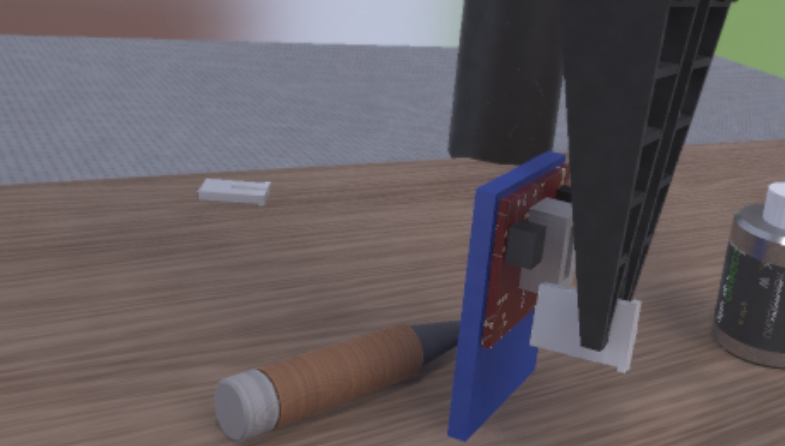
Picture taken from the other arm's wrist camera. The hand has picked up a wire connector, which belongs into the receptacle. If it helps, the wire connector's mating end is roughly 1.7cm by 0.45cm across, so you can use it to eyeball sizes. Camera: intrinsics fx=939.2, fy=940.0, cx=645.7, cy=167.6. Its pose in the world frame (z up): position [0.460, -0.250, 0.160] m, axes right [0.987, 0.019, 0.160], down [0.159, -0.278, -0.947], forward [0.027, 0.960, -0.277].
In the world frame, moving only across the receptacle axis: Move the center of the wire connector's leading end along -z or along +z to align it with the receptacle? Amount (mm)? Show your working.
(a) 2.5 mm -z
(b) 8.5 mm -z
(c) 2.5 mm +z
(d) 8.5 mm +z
Move toward the bottom of the picture ≈ -18.9 mm, along [-0.12, -0.41, -0.91]
Move to the far side ≈ 20.6 mm, along [0.25, 0.87, -0.42]
z: -18.9 × -0.91 + 20.6 × -0.42 = 8.5 mm
Answer: d
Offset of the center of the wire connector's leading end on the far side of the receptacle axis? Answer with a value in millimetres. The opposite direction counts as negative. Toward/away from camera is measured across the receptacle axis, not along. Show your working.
Leading end at (537, 313), receptacle at (569, 252)
Gap along the axis ≈ 2.4 mm
Pushed straight in, it lands at (529, 311)
Its miss has a component of 22.6 px to the near side
Scale that way ≈ 1.09 px/mm
Offset = 22.6 / 1.09 = 20.7 mm
Answer: -20.7
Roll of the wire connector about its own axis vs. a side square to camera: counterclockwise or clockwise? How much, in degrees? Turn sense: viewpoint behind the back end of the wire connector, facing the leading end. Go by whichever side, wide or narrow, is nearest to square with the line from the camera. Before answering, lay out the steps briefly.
Across its leading end, its midline runs from (531, 343) to (542, 282)
Square to the camera, that would run from (529, 344) to (545, 282)
So it's rolled about 13° counterclockwise
Answer: 13 degrees counterclockwise
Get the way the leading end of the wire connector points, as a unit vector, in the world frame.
[-0.96, 0.28, -0.05]
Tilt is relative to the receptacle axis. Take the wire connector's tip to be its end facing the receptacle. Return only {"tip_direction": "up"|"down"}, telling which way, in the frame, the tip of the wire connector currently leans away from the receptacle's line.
{"tip_direction": "down"}
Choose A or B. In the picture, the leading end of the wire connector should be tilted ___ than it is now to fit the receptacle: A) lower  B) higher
B
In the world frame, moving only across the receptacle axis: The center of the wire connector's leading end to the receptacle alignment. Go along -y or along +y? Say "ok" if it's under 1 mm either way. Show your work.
Move toward the bottom of the picture ≈ -18.9 mm, along [-0.12, -0.41, -0.91]
Move to the far side ≈ 20.6 mm, along [0.25, 0.87, -0.42]
y: -18.9 × -0.41 + 20.6 × 0.87 = 25.7 mm
Answer: +y
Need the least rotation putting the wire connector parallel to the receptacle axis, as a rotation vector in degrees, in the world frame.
[1, 3, 0]
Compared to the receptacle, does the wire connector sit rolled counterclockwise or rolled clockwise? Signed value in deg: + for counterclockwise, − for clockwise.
-13
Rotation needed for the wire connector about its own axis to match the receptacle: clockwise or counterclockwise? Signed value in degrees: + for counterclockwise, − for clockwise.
13
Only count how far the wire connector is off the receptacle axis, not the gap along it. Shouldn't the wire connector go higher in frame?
Yes
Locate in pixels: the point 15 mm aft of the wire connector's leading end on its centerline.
(588, 325)
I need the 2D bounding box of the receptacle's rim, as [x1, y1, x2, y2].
[562, 222, 576, 281]
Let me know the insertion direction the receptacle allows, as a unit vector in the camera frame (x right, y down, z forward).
[-0.94, -0.23, 0.24]
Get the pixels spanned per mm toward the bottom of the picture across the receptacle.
3.4
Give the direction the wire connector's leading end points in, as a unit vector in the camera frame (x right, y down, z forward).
[-0.95, -0.18, 0.26]
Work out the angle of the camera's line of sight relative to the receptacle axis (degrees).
73
